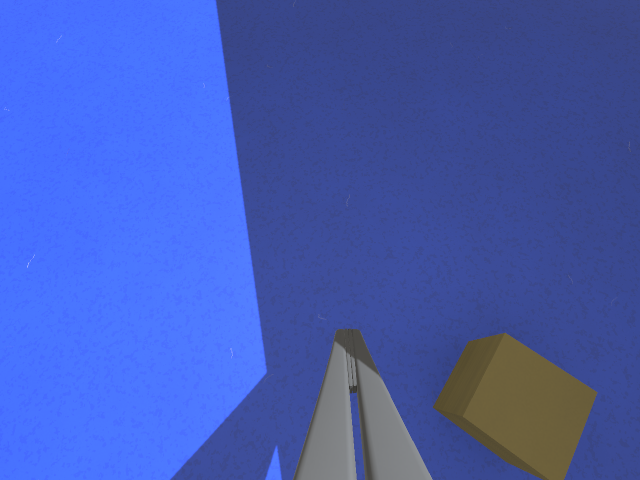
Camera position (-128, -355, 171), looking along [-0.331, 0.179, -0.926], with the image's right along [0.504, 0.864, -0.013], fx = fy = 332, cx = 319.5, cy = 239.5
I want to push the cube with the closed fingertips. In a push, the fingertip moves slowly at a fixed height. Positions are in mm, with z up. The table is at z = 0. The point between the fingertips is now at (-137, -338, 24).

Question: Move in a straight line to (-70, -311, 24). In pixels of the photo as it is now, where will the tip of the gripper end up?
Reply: (503, 454)

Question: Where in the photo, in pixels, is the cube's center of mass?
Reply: (505, 400)

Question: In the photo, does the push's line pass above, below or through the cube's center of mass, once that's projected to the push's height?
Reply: Below it

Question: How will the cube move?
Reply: It slides, and turns counterclockwise by about 50° (seen from above).
